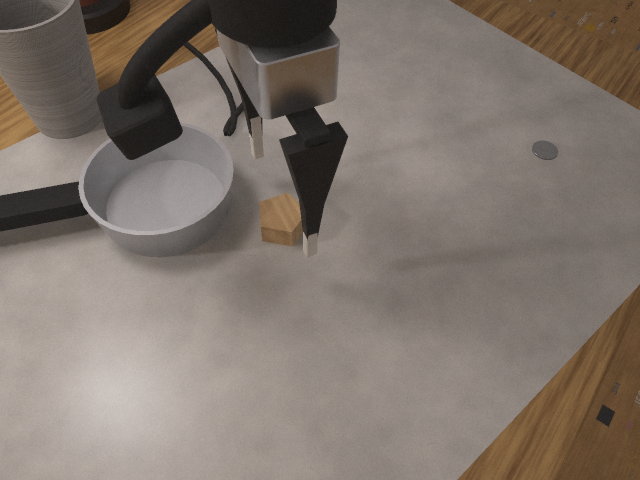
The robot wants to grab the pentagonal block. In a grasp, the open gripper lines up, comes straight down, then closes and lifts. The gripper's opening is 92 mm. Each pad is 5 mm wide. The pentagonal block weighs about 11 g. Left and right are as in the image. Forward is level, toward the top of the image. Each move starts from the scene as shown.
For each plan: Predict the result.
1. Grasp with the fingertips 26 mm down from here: It's held firmly, and lifts cleanly.
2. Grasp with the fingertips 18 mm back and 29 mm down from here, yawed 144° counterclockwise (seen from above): It's held firmly, and lifts cleanly.
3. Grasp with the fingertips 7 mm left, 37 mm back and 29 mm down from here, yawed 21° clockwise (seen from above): A finger hits the pentagonal block on the way in.
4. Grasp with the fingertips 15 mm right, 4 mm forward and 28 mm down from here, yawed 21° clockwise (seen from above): A finger catches its edge, and pushes it aside.
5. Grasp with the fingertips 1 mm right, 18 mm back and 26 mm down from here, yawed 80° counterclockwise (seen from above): A finger catches its edge, and pushes it aside.
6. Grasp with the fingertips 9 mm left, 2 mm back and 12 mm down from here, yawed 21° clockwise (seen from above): The fingers miss it, and close on air.
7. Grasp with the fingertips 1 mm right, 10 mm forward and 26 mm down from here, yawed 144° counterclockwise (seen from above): It's held firmly, and lifts cleanly.
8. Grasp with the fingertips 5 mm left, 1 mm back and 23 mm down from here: It's held firmly, and lifts cleanly.
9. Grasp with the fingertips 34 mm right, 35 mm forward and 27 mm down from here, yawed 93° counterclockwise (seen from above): A finger hits the pentagonal block on the way in.
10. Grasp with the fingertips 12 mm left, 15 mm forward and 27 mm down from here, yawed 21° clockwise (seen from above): It's held firmly, and lifts cleanly.
